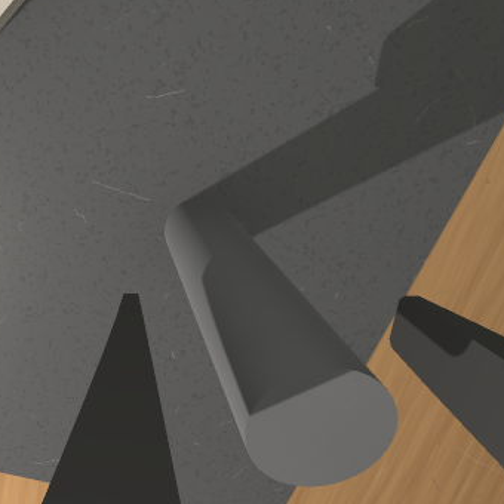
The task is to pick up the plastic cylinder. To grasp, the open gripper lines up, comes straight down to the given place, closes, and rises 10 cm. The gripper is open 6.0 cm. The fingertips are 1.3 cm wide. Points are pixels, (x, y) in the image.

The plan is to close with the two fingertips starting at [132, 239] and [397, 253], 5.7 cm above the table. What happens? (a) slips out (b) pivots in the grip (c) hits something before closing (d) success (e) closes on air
a
